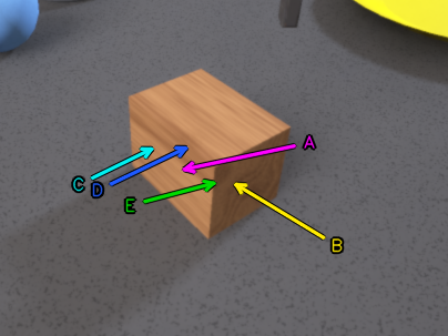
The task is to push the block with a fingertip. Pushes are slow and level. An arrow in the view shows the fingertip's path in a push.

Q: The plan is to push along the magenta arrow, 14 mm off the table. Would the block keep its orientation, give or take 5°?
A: No.
